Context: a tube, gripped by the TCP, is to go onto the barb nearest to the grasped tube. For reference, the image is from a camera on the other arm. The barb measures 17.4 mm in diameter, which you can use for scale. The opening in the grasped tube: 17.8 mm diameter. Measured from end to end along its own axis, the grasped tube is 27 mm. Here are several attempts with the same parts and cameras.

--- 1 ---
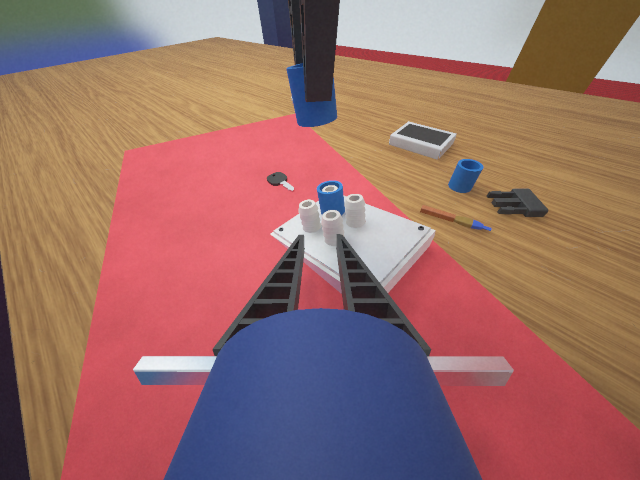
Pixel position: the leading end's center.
(317, 120)
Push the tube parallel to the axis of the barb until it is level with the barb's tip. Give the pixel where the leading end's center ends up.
(331, 215)
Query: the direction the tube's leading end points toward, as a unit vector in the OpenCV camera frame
[0.16, 0.74, 0.65]

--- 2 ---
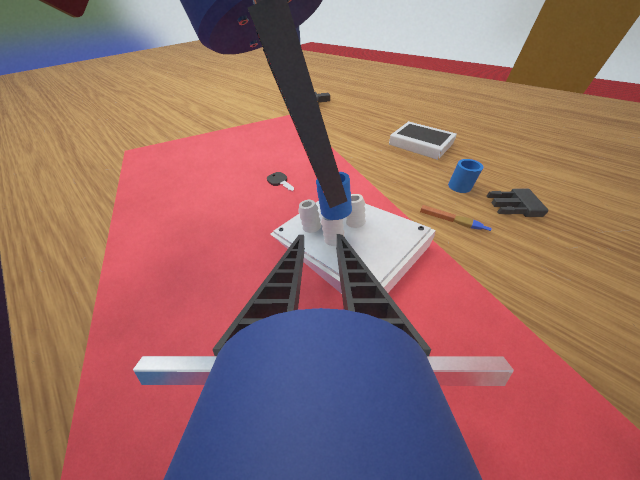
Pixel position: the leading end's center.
(336, 210)
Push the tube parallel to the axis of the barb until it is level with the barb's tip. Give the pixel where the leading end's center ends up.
(336, 213)
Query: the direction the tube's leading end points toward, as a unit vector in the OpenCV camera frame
[0.16, 0.74, 0.65]

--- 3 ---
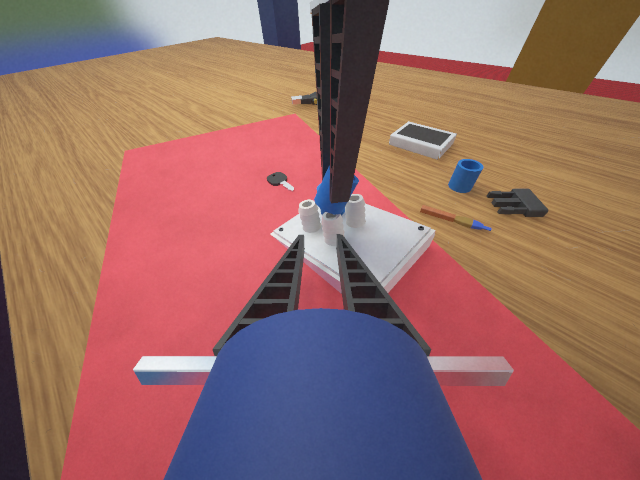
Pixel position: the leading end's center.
(328, 205)
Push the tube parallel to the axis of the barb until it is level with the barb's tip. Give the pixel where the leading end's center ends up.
(329, 213)
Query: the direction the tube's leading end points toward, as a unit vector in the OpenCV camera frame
[-0.38, 0.74, 0.56]
